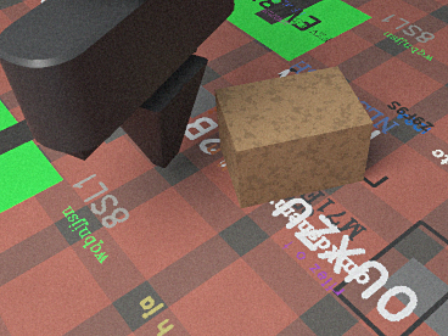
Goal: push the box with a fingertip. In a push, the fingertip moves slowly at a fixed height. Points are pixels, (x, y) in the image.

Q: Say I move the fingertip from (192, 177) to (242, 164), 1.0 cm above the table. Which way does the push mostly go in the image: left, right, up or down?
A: right

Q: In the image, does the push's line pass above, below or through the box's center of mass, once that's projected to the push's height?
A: Through it

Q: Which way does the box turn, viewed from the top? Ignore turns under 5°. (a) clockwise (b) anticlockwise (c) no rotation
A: c
